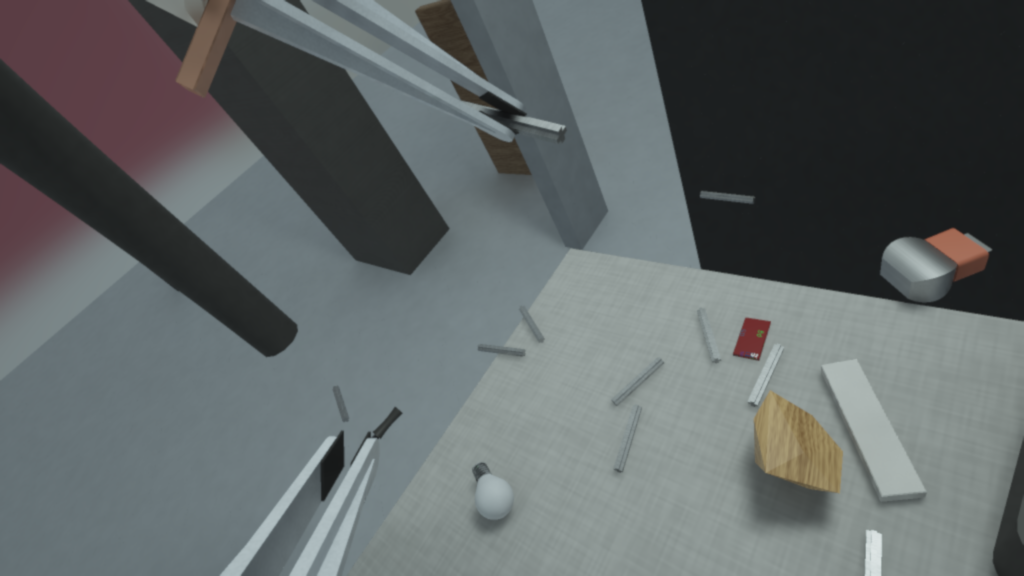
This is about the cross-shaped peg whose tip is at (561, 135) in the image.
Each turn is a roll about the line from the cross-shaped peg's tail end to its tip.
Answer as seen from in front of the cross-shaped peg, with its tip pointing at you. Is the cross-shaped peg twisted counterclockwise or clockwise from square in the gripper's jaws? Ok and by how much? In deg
17 degrees clockwise
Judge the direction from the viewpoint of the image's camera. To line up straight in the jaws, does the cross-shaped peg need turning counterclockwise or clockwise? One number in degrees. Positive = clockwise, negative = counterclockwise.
-17
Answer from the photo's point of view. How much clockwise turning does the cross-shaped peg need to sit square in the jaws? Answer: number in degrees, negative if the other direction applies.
-17
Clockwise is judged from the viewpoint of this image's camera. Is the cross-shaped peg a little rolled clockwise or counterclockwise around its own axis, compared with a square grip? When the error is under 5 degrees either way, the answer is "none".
Clockwise
